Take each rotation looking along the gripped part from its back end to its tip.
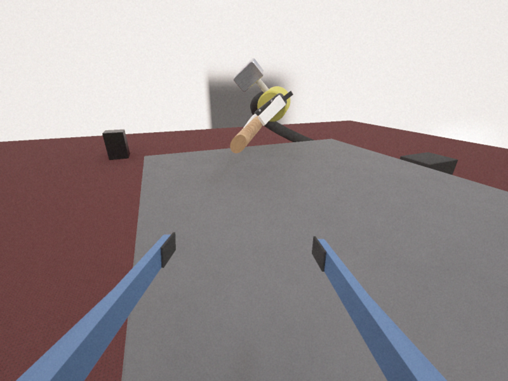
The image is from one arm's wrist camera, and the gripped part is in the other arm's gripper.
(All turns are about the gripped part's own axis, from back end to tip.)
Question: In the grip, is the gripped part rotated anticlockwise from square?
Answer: No
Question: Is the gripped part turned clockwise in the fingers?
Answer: Yes
